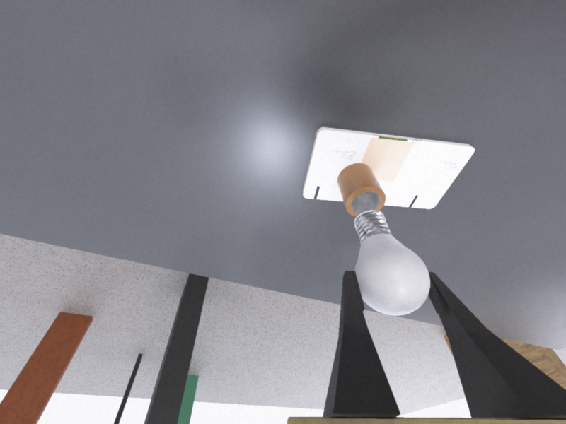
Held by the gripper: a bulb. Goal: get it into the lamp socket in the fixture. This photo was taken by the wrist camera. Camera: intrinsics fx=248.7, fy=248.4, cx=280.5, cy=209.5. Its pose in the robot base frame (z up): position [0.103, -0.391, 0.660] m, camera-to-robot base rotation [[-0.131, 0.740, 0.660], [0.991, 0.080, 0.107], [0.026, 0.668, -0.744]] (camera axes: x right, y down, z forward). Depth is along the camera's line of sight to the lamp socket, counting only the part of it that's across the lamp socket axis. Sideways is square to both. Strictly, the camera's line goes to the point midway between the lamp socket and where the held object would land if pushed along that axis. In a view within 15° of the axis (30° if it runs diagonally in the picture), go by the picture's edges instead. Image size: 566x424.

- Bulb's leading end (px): [368, 218]
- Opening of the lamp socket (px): [365, 203]
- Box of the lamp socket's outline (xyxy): [351, 191, 380, 213]
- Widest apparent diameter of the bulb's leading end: 28 px
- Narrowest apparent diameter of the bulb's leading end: 16 px
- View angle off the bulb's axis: 54°
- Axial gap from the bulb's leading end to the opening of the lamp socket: 13.5 mm
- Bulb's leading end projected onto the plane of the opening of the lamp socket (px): [361, 203]
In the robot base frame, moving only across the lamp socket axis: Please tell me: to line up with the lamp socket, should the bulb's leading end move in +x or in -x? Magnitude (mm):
-x, 0.4 mm
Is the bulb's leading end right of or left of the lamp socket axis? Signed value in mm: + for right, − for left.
-2.0
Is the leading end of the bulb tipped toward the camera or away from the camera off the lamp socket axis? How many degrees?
Toward, 6°
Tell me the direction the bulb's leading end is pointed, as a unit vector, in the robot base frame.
[-0.10, -0.03, -0.99]
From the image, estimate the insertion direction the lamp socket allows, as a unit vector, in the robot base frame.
[0.00, 0.00, -1.00]
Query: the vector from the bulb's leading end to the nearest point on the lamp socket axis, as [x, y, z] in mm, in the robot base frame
[-0.4, 2.2, 0.0]
